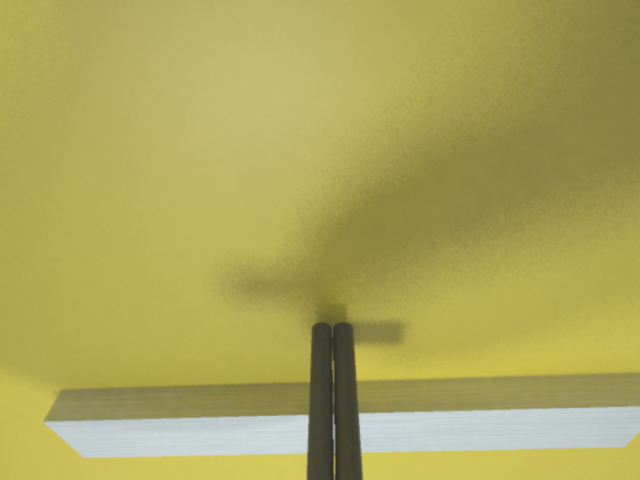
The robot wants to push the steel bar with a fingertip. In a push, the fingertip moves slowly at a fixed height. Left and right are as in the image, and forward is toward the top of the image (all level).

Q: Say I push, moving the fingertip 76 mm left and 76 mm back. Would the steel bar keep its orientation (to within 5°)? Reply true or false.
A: false

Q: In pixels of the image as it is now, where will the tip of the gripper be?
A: [155, 446]

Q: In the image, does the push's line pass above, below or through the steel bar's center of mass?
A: Above it
